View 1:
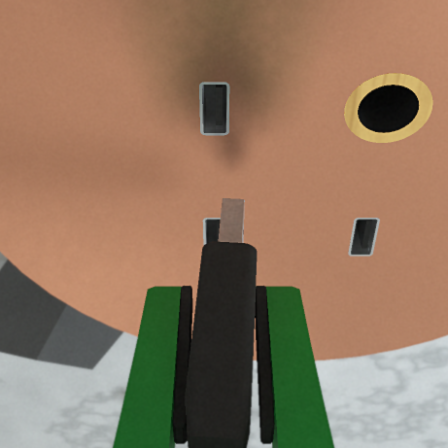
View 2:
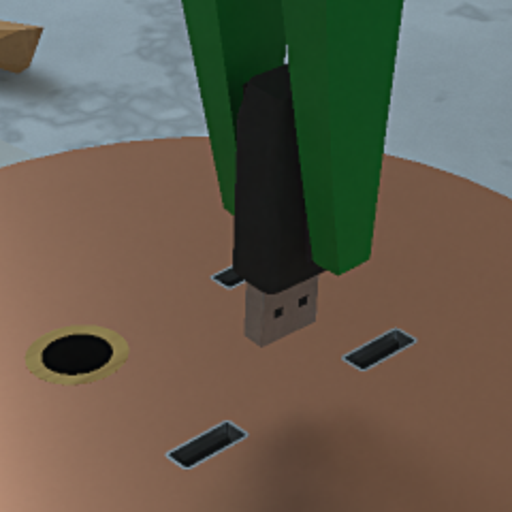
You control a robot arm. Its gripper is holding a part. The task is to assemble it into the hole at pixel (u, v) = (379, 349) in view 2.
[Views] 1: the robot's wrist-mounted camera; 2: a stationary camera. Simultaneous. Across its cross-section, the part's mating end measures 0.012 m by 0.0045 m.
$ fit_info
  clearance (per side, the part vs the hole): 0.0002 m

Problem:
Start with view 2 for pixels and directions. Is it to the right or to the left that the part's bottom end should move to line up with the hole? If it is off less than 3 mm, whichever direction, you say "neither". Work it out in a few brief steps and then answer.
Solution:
Tip at (280, 329), hole at (379, 349)
Gap along the axis ≈ 11.3 mm
Pushed straight in, it lands at (282, 385)
Its miss has a component of 98.1 px to the left
Scale that way ≈ 5.93 px/mm
Offset = 98.1 / 5.93 = 16.5 mm
Answer: right

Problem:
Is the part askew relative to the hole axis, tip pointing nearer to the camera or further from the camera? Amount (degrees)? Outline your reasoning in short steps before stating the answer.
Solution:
Tip at (280, 329)
30 mm back along its center line: (288, 172)
If it were straight, that would be at (273, 170)
The difference has a component of 2.4 px nearer to the camera
At about 3.24 px/mm, that's 2.4 / 3.24 = 0.7 mm
Its rear end leans asin(0.7 / 30) = 1° that way, so its tip points further from the camera
Answer: 1° further

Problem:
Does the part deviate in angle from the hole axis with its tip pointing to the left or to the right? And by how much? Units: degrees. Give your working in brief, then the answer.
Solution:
Tip at (280, 329)
30 mm back along its center line: (288, 172)
If it were straight, that would be at (273, 170)
The difference has a component of 14.8 px to the right
At about 6.45 px/mm, that's 14.8 / 6.45 = 2.3 mm
Its rear end leans asin(2.3 / 30) = 4° that way, so its tip points to the left
Answer: 4° left

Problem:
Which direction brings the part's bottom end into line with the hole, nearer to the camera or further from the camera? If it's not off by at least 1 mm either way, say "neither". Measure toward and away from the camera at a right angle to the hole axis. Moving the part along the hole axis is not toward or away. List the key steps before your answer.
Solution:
View 2: tip at (280, 329), hole at (379, 349)
View 1: tip at (233, 217), hole at (215, 237)
Let g be the gap along the axis, d the offset away from view 2's camera, and s the offset to the right in view 2
s ≈ -16.5 mm
In view 2 it looks 3.5 mm out along the axis: 0.82 g + 0.58 d + 0.02 s = 3.5
In view 1 it looks 3.5 mm across the axis (right is positive): 0.76 d - 0.65 s = 3.5
Solving: g = 11.4 mm, d = -9.5 mm
Answer: further

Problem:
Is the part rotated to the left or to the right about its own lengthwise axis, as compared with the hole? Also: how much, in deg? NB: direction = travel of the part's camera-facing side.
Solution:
0°
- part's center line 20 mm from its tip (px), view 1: (226, 302)
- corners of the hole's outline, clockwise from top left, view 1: (205, 219), (226, 219), (226, 254), (206, 254)
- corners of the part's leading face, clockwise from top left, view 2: (243, 336), (298, 309), (316, 322), (261, 349)
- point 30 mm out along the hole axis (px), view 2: (378, 198)
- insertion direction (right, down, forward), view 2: [0.01, 0.83, 0.55]
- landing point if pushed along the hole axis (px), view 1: (232, 179)
